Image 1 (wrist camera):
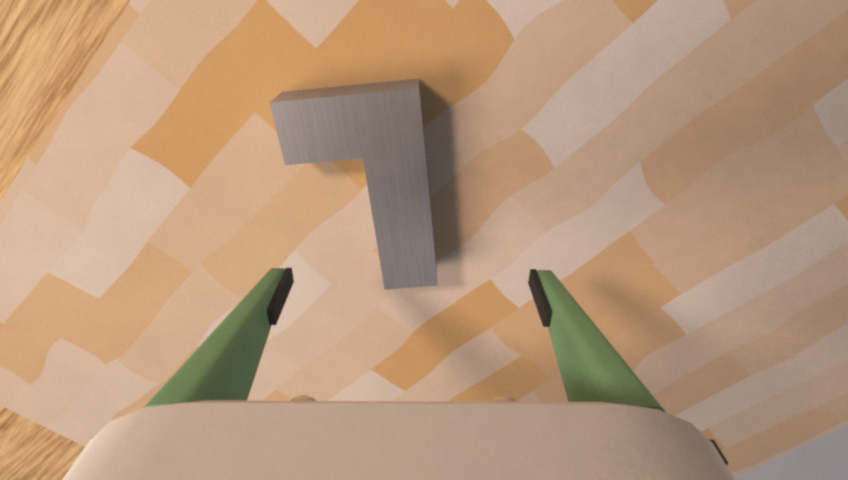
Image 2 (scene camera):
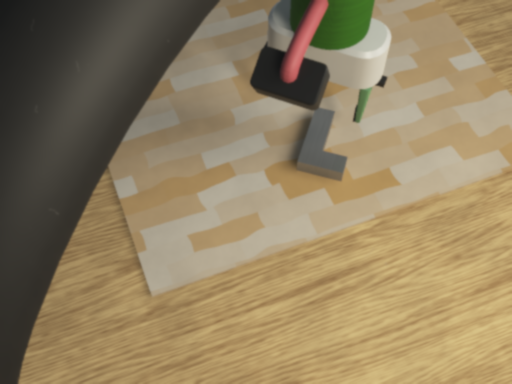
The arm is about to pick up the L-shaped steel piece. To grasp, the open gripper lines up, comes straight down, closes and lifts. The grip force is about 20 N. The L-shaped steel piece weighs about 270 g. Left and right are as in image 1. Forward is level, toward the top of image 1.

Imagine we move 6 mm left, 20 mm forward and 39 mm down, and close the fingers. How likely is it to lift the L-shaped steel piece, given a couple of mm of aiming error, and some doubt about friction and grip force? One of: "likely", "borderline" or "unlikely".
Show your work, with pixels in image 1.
Open fingertips: (294, 170) and (496, 172)
Their height above the table: 5 mm
Way in: clear.
The fingers overlap it by 11 mm from their tips.
Width at the pads: 21 mm
Once gripped, the pads press on it about 5° from head-on.
Weight: about 270 g
Center of mass: (381, 175), 6 mm horizontally from the middle of where it's gripped
The pads can hold that.
Answer: likely

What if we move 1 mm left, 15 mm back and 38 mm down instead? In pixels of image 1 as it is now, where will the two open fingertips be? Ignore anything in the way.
(318, 253) and (503, 254)

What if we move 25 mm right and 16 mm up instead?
(368, 303) and (626, 305)

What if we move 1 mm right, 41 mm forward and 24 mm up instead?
(249, 182) and (573, 185)

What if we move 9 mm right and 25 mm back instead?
(329, 335) and (546, 336)

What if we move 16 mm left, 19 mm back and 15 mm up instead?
(238, 351) and (479, 352)

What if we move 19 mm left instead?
(233, 273) and (469, 275)
